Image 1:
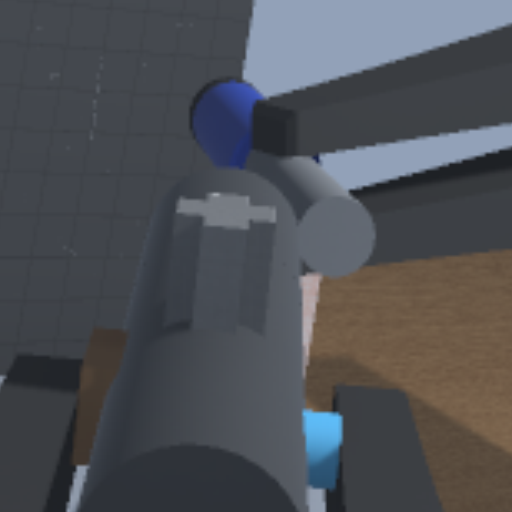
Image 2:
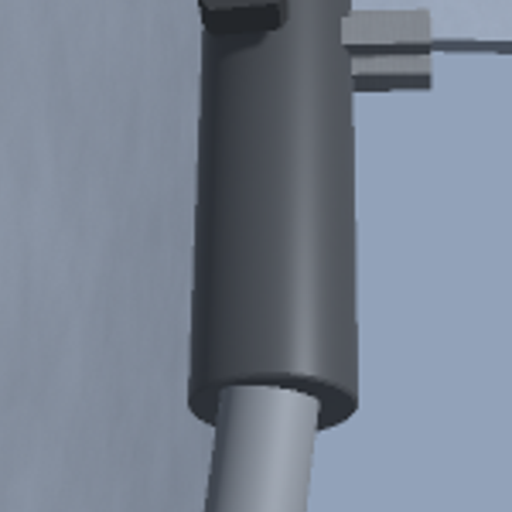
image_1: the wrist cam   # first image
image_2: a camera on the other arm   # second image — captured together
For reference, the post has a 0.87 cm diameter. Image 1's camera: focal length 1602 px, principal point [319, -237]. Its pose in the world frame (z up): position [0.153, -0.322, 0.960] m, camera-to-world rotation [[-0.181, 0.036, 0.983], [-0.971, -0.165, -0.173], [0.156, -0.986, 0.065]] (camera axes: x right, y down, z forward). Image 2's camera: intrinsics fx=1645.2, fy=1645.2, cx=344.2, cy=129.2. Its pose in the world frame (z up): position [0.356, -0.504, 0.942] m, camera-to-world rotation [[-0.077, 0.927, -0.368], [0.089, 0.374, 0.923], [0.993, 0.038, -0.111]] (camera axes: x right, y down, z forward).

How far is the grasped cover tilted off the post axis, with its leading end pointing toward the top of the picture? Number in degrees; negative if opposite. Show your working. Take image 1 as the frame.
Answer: Leading end at [223, 241]
50 mm back along its center line: [199, 465]
If it were straight, that would be at [308, 387]
The difference has a component of 76.2 px toward the bottom of the picture
At about 13.59 px/mm, that's 76.2 / 13.59 = 5.6 mm
Its tail end leans asin(5.6 / 50) = 6° that way, so its leading end points toward the top of the picture
Final answer: 6
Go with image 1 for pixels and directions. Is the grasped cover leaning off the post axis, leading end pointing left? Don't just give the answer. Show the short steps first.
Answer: Leading end at [223, 241]
50 mm back along its center line: [199, 465]
If it were straight, that would be at [308, 387]
The difference has a component of 107.2 px left
At about 13.12 px/mm, that's 107.2 / 13.12 = 8.2 mm
Its tail end leans asin(8.2 / 50) = 9° that way, so its leading end points right
Final answer: No
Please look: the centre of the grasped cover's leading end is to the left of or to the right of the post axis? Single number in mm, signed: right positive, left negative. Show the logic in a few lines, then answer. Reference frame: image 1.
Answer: Leading end at [223, 241], post at [336, 236]
Gap along the axis ≈ 1.7 mm
Pushed straight on, it lands at [221, 238]
Its miss has a component of 114.7 px left
Scale that way ≈ 9.13 px/mm
Offset = 114.7 / 9.13 = 12.6 mm
Final answer: -12.6
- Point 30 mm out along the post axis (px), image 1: [401, 308]
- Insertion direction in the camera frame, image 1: [-0.19, 0.07, 0.98]
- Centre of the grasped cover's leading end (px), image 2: [273, 407]
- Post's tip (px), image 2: [270, 397]
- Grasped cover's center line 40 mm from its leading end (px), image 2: [277, 54]
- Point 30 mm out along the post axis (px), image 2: [311, 83]
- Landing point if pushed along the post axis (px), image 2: [271, 425]
